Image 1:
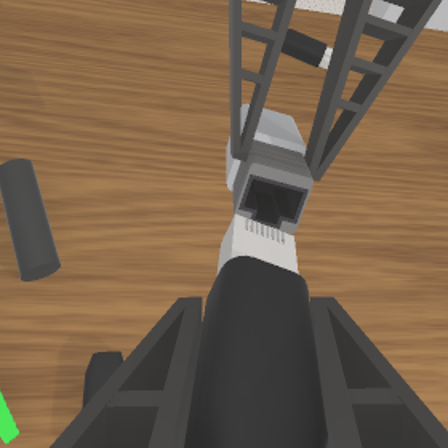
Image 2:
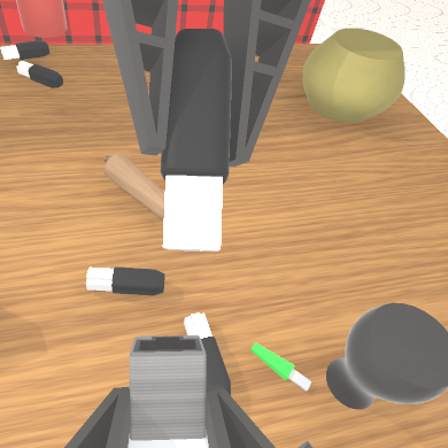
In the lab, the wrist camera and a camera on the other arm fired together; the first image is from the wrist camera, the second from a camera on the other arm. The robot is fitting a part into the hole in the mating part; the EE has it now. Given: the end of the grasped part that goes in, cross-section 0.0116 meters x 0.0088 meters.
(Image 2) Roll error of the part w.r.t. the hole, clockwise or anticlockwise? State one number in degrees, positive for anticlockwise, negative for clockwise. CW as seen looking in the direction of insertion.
-6
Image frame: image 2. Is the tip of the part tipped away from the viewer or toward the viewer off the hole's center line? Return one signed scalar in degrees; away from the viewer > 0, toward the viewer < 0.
-4
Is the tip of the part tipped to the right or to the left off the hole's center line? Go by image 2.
left
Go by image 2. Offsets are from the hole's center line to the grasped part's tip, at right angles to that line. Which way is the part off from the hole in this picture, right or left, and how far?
Right, 5.2 mm
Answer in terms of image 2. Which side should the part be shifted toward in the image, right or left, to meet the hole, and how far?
Left, 5.2 mm
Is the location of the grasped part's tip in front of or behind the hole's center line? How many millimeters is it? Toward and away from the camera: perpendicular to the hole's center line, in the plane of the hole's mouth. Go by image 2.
0.3 mm in front
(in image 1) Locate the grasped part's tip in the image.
x=257, y=238
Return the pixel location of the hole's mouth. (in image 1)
x=273, y=199
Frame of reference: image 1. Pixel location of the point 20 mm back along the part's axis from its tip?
x=256, y=318
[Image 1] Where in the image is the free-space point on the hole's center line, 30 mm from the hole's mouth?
x=290, y=281
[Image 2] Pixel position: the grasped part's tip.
x=192, y=249
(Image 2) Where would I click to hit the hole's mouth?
x=167, y=344
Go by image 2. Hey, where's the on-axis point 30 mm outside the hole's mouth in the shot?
x=166, y=202
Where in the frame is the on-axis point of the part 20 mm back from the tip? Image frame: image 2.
x=195, y=156
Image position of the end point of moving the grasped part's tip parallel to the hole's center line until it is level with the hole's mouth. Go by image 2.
x=192, y=345
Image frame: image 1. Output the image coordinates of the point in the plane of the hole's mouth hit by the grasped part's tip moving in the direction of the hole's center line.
x=252, y=191
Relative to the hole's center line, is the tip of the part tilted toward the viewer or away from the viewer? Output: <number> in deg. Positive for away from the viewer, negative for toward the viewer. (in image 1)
-3
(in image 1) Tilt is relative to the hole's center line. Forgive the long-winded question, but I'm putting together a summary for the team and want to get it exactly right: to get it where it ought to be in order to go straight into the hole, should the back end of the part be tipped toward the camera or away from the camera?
Toward
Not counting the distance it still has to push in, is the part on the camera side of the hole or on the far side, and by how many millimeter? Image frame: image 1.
On the camera side, 2.8 mm.
